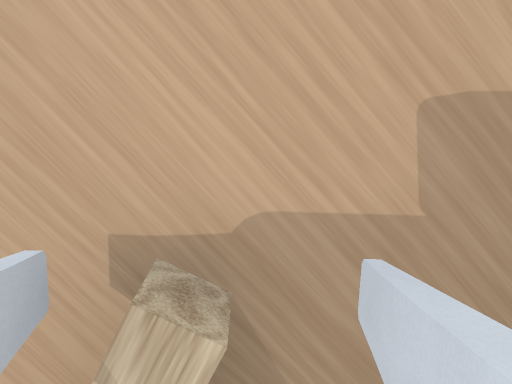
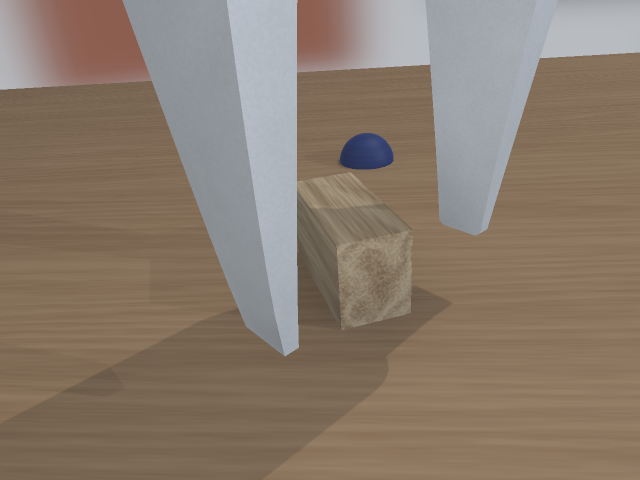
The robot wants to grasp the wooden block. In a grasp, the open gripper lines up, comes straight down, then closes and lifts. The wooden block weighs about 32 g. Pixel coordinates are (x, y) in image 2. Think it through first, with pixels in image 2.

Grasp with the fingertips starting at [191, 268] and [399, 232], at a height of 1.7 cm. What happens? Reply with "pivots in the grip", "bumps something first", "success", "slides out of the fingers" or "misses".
Way in: clear.
The fingers overlap it by 1.7 cm from their tips.
Width at the pads: 2.6 cm
Once gripped, the pads press on it head-on.
Weight: about 32 g
Center of mass: [346, 242], 0.1 cm horizontally from the middle of where it's gripped
The pads can hold that.
Answer: success
